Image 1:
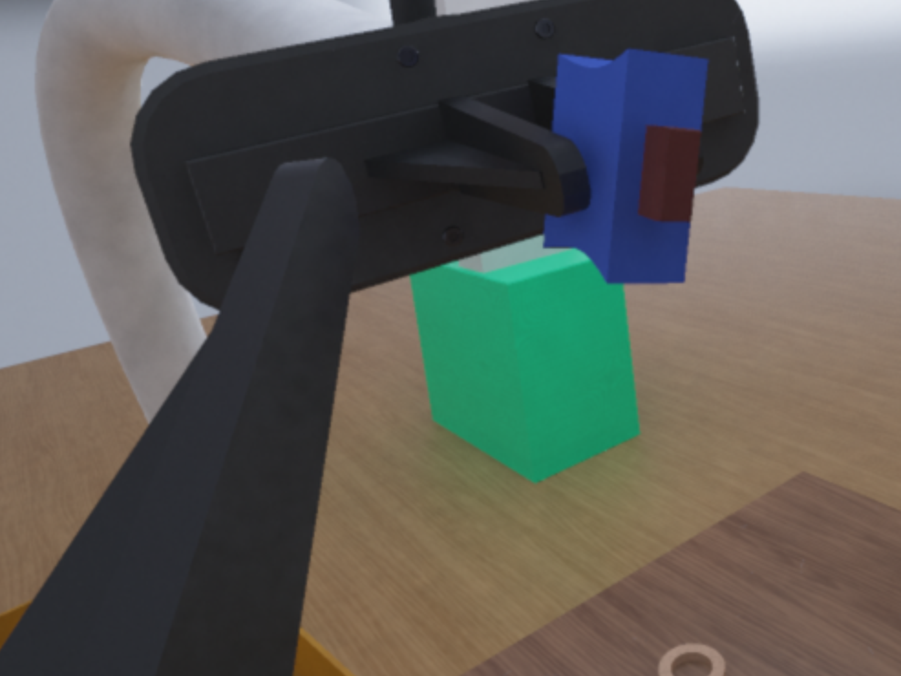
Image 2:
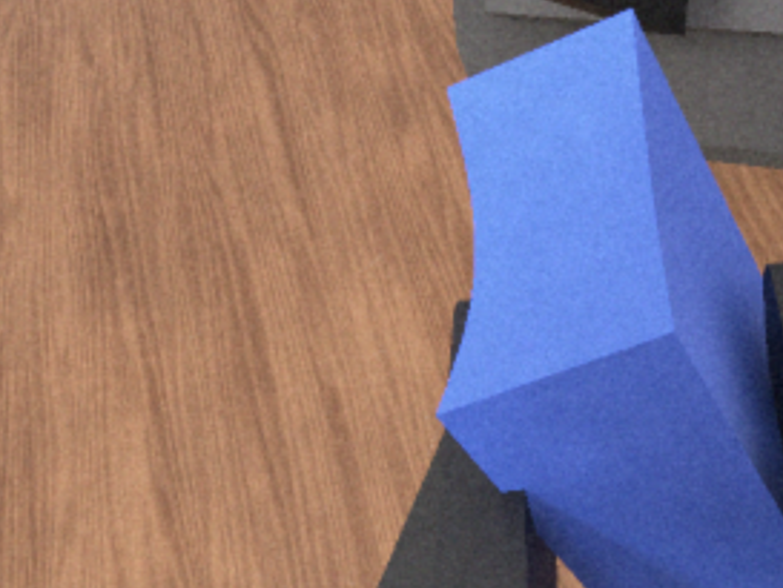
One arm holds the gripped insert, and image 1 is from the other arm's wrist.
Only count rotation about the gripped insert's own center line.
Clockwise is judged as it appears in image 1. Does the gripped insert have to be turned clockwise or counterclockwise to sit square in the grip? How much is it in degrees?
Counterclockwise, 18°

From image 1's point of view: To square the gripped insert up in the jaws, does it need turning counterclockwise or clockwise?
Counterclockwise

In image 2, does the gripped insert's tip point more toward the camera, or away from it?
Away
